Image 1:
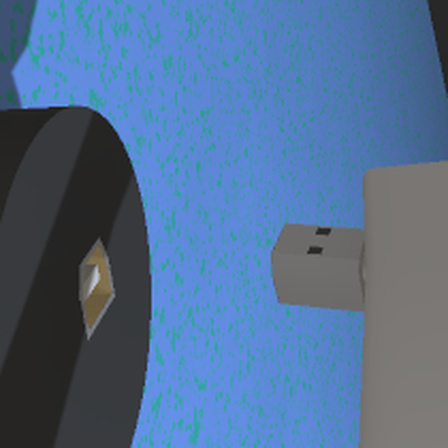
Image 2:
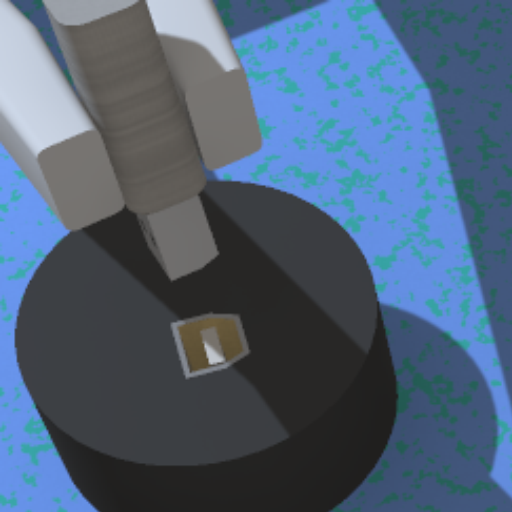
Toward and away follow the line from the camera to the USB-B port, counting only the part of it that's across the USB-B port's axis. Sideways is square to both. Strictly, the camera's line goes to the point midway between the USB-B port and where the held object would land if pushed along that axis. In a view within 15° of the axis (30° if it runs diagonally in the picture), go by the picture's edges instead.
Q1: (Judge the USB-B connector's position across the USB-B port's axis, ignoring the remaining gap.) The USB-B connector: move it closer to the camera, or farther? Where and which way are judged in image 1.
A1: Closer
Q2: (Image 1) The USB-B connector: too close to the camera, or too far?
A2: Too far
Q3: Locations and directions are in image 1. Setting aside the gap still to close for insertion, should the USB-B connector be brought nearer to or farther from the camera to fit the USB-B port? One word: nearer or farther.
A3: nearer
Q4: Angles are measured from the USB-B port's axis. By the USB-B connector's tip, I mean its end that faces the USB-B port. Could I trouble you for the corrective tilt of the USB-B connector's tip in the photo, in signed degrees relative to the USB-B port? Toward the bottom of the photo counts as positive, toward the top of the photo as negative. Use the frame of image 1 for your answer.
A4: +6°
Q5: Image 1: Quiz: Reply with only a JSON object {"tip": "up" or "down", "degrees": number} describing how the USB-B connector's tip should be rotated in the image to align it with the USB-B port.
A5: {"tip": "down", "degrees": 6}
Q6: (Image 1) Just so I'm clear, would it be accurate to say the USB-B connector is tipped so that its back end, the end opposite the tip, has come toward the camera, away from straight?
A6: Yes
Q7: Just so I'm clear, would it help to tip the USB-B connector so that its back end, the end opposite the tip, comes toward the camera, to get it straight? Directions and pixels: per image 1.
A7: No
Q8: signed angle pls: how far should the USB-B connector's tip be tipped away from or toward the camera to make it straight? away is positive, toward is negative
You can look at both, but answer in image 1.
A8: -8°
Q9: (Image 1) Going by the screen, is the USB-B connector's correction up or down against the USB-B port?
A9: The correction is down on the screen.
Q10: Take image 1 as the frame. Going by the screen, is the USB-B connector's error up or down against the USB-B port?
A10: The error is up on the screen.
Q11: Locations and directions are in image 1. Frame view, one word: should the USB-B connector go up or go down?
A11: down
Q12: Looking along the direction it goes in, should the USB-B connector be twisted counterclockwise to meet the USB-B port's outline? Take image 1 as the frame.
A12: No.
